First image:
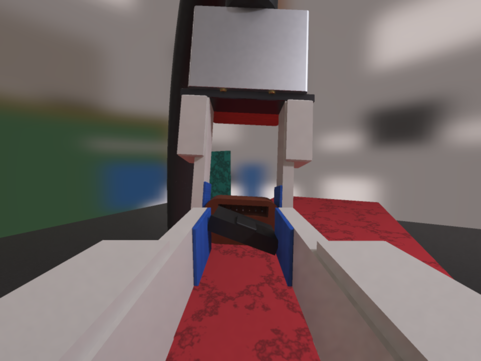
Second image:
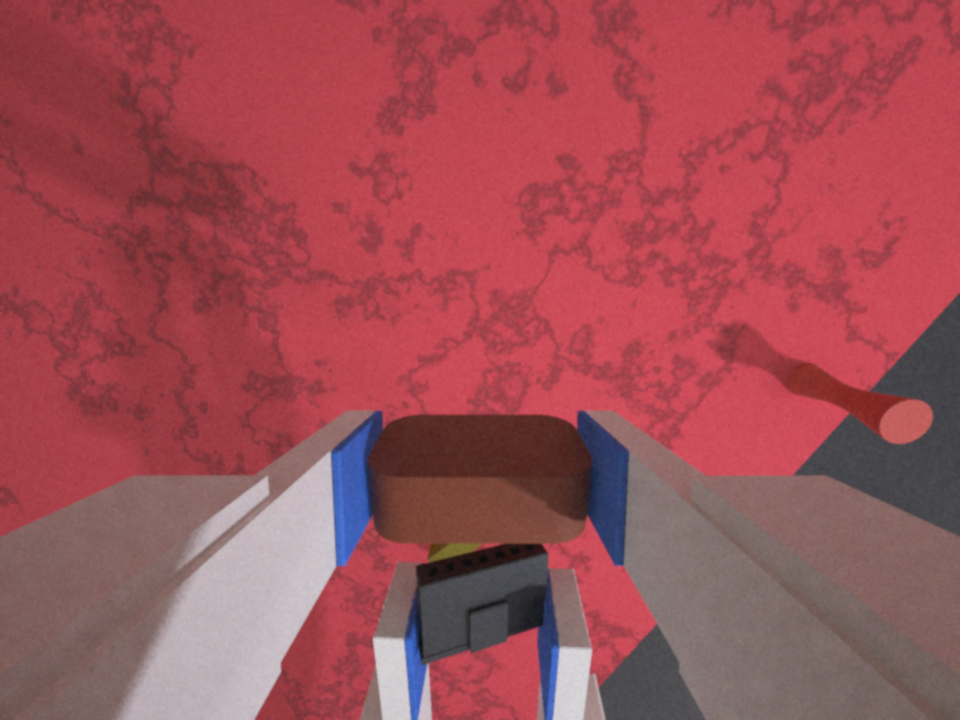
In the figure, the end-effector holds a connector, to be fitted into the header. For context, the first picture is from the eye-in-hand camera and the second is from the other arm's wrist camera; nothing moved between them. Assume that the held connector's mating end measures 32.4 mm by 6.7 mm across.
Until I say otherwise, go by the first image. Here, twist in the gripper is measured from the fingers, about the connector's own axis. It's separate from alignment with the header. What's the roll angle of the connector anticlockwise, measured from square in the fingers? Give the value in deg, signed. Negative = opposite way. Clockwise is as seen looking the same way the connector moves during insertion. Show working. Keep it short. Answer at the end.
Across its leading end, its midline runs from [216, 210] to [269, 230]
Square in the fingers, that would run from [215, 220] to [270, 220]
So it's rolled about 21° clockwise
So: -21

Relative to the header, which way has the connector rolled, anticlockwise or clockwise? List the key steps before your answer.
Across its leading end, its midline runs from [216, 210] to [269, 230]
Matched to the header, that would run from [215, 219] to [270, 222]
So it's rolled about 18° clockwise
So: Clockwise

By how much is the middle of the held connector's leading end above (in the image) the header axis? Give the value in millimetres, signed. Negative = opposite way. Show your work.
Leading end at [242, 220], header at [243, 210]
Gap along the axis ≈ 13.4 mm
Pushed straight in, it lands at [242, 214]
Its miss has a component of 4.1 px toward the bottom of the picture
Scale that way ≈ 1.51 px/mm
Offset = 4.1 / 1.51 = 2.7 mm
So: -2.7

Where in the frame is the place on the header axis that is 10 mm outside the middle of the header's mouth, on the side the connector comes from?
[243, 214]

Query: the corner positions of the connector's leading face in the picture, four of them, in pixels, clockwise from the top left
[218, 205], [271, 225], [266, 235], [214, 216]

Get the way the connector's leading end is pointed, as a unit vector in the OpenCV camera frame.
[0.01, -0.08, 1.00]

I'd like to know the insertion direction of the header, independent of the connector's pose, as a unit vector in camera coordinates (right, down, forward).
[0.01, -0.07, 1.00]

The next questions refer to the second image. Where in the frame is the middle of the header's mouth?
[483, 520]

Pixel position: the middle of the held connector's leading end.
[483, 558]

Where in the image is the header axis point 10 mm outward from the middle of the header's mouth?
[483, 555]

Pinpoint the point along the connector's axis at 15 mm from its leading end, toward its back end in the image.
[483, 606]

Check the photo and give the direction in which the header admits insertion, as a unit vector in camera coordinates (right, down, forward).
[0.00, -0.96, -0.27]

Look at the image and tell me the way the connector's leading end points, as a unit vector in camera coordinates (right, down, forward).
[0.00, -0.96, -0.28]

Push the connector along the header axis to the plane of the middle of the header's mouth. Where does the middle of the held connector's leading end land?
[483, 512]
